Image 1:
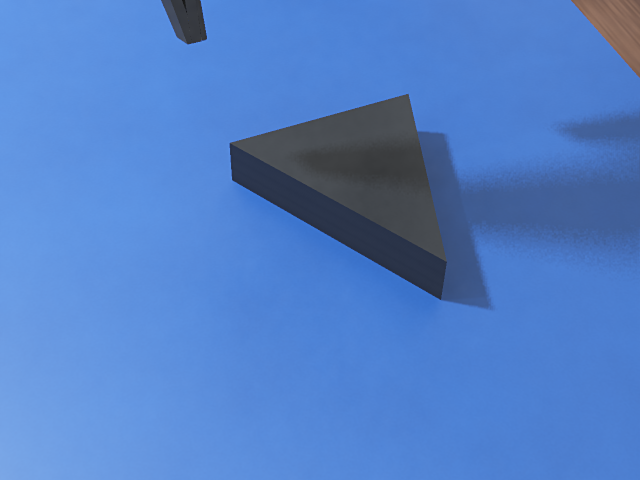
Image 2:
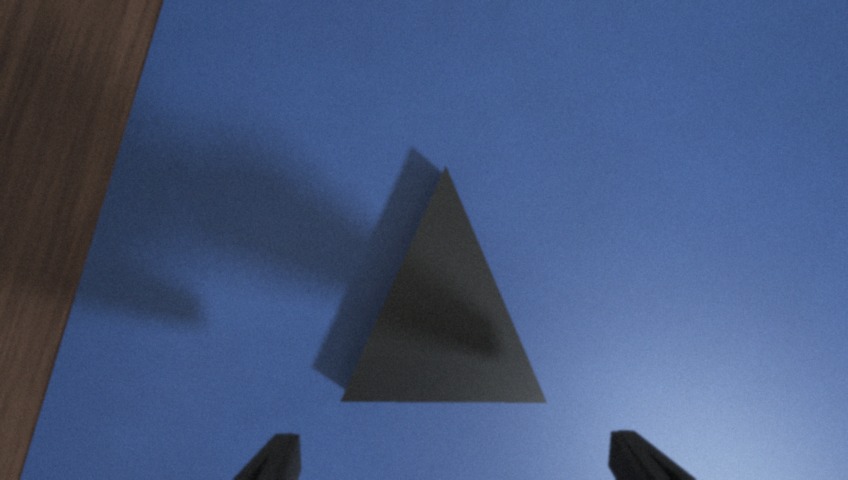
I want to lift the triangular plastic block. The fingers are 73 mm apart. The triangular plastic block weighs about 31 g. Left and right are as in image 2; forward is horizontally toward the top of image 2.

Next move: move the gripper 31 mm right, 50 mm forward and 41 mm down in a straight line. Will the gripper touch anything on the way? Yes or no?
Yes
